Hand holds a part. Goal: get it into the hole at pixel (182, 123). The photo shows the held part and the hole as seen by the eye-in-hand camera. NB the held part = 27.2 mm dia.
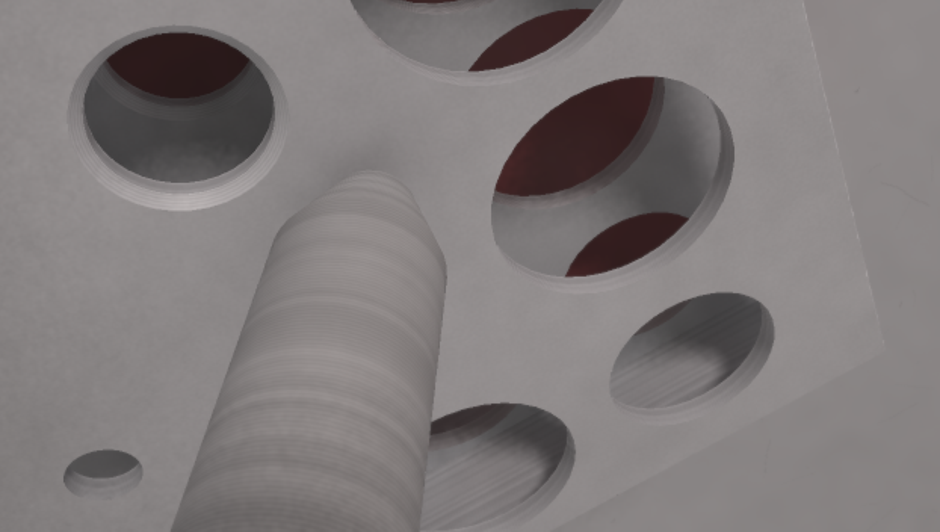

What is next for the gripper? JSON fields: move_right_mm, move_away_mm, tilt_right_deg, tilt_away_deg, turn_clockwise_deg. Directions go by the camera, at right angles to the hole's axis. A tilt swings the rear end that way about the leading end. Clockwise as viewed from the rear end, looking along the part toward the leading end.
{"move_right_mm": -27.2, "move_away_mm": -19.1, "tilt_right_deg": 19, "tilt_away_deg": -1, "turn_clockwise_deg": 0}
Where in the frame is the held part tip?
[373, 204]
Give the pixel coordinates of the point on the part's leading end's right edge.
[415, 204]
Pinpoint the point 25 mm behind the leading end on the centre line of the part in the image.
[349, 309]
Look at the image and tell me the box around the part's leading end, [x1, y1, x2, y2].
[332, 170, 415, 236]
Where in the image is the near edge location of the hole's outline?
[159, 39]
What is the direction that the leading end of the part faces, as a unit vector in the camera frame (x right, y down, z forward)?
[0.07, -0.58, 0.81]
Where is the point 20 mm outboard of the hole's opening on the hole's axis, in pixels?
[184, 195]
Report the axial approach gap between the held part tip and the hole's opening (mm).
4.9
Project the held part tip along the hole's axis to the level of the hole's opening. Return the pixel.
[368, 188]
